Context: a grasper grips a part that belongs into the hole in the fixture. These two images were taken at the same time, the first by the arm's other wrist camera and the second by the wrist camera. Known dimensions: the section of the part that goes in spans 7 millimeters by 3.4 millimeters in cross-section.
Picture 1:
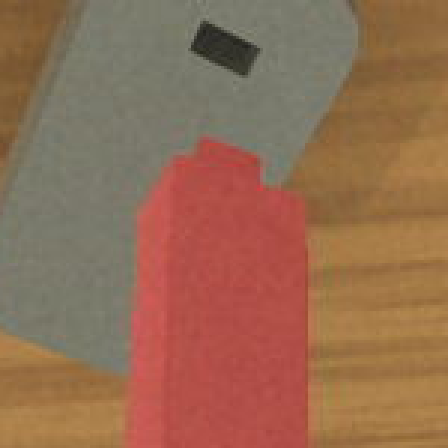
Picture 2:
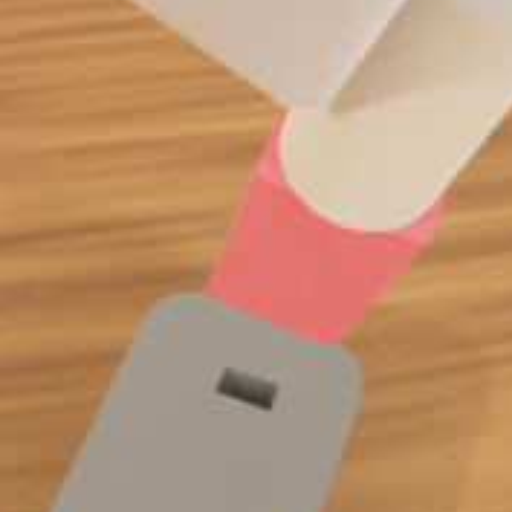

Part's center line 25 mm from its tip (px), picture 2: (317, 228)
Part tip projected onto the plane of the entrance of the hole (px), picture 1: (226, 49)
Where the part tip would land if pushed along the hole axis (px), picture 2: (248, 388)
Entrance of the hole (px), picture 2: (247, 388)
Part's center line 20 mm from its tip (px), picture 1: (219, 310)
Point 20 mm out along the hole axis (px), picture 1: (222, 141)
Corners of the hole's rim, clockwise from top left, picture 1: (203, 20), (261, 48), (245, 77), (188, 50)
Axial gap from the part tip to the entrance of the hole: 22.9 mm
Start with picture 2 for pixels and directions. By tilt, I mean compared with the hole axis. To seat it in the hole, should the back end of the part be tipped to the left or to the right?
left
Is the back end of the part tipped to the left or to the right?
right
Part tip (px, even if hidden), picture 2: (273, 298)
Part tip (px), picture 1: (223, 155)
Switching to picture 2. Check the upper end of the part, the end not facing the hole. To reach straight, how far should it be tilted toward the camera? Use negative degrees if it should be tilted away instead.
-15°
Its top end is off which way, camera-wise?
Toward the camera.
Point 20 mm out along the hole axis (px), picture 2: (269, 311)
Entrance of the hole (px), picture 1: (225, 49)
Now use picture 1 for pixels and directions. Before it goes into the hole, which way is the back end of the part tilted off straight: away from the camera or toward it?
The back end is tilted 16° away from the camera.
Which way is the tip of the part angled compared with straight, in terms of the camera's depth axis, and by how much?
Toward the camera, 16°
